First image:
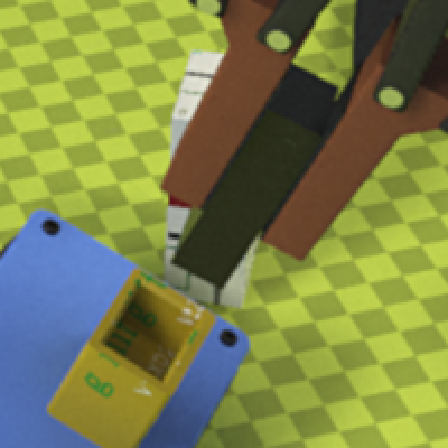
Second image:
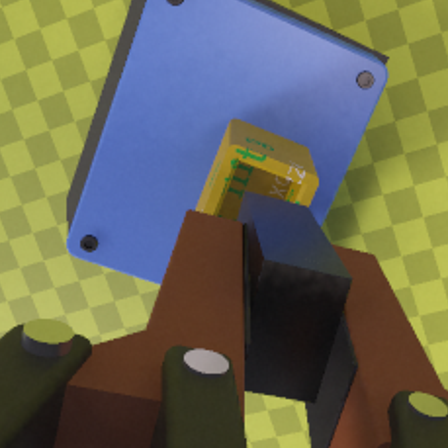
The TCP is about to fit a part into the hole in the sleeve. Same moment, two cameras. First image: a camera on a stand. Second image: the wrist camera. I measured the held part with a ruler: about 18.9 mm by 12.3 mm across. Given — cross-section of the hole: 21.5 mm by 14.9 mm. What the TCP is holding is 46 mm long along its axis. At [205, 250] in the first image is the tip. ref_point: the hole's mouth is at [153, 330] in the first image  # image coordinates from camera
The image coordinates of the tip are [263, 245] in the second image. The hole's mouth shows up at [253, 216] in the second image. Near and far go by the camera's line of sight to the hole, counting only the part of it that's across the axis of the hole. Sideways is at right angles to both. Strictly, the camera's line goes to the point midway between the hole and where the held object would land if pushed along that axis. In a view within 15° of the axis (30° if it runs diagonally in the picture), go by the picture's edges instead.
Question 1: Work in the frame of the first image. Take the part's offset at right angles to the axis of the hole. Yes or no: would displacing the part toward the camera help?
Yes
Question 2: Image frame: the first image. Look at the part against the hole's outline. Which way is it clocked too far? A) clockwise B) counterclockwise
B
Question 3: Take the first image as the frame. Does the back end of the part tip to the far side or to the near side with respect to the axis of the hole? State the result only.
Far side
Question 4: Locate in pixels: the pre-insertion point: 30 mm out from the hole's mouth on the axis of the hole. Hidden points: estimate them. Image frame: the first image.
[206, 247]
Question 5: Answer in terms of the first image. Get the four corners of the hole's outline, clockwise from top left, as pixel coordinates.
[142, 282], [200, 318], [164, 379], [104, 342]
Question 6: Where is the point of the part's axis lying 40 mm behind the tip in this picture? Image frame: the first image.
[290, 119]
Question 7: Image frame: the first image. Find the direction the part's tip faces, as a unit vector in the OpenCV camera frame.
[-0.34, 0.71, 0.62]
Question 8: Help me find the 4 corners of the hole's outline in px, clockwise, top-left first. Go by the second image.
[239, 161], [302, 186], [266, 268], [204, 247]
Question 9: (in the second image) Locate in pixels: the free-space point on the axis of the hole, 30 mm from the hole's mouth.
[256, 270]
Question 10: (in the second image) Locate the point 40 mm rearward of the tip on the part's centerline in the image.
[285, 318]
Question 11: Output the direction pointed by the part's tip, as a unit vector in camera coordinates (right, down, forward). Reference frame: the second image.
[-0.20, -0.29, 0.94]
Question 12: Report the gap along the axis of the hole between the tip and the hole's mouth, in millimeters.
25.4 mm
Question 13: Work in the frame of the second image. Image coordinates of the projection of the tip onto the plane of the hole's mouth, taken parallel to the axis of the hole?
[260, 203]
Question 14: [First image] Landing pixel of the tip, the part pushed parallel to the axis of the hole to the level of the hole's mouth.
[160, 320]
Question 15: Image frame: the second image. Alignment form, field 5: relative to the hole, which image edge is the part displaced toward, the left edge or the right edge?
Right edge
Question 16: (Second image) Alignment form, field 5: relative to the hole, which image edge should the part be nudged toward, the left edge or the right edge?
Left edge
